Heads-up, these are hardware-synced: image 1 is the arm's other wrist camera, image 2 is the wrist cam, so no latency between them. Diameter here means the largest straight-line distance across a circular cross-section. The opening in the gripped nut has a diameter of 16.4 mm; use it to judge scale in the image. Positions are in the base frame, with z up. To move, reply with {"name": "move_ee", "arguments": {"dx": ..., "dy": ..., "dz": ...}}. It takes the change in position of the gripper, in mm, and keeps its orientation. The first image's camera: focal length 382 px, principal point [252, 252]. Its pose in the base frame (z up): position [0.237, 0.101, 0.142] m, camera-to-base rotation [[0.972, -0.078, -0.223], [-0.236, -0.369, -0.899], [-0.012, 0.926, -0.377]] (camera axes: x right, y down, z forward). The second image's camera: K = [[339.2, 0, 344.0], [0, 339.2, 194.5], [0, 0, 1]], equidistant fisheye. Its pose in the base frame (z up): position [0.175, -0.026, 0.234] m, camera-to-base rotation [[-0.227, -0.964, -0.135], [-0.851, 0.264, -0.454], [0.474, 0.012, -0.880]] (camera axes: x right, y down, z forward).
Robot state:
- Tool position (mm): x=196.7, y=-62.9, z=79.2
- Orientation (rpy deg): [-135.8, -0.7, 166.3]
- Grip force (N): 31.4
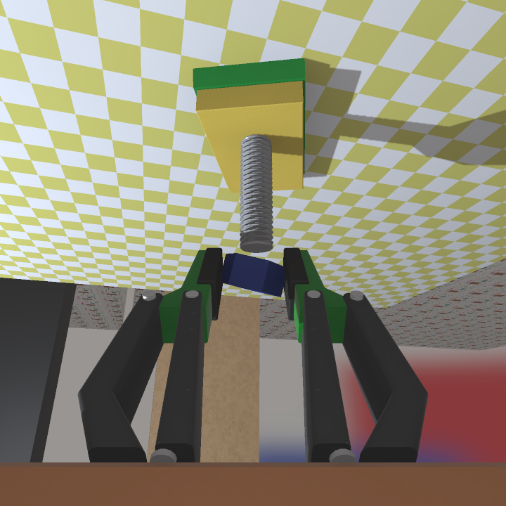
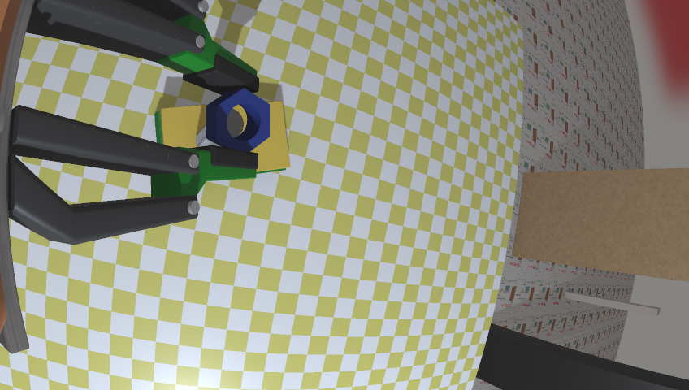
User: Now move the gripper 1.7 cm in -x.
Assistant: {"name": "move_ee", "arguments": {"dx": -17.0, "dy": 0.0, "dz": 0.0}}
